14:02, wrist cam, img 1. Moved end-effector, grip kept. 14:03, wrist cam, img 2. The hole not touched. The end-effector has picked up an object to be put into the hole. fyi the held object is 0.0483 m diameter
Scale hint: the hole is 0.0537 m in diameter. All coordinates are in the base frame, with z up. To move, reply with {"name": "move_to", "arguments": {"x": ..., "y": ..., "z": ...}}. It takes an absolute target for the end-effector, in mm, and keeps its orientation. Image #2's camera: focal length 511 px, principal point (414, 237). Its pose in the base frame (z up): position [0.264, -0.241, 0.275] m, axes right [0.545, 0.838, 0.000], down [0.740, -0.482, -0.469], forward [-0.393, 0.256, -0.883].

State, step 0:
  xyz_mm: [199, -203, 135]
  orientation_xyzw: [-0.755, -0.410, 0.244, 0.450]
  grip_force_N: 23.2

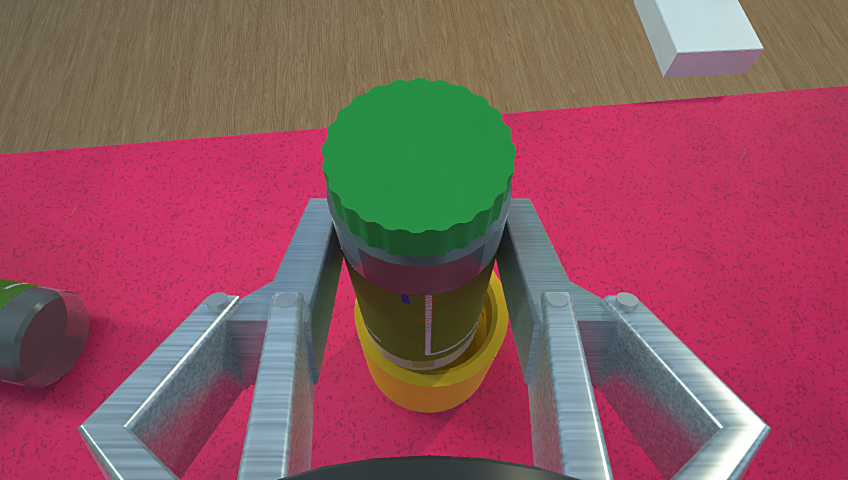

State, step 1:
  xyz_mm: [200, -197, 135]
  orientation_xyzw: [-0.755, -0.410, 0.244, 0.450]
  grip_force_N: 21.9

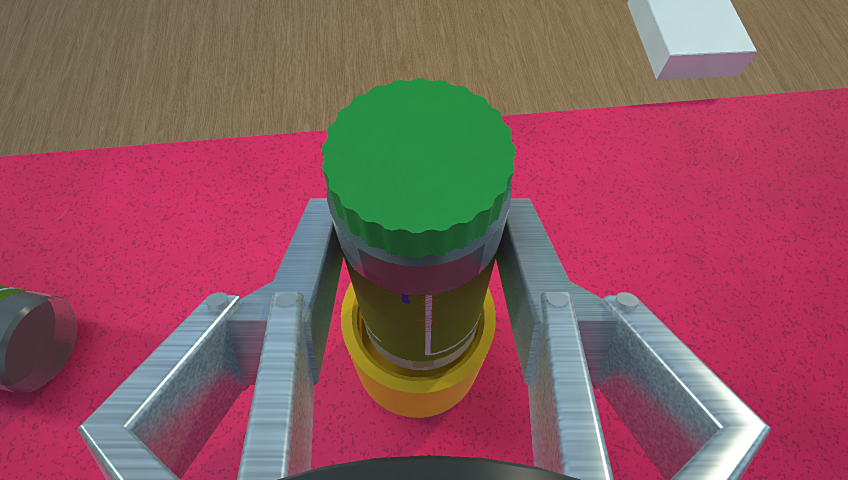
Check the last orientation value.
[-0.755, -0.410, 0.244, 0.450]
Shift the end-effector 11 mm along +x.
{"name": "move_to", "arguments": {"x": 211, "y": -197, "z": 135}}
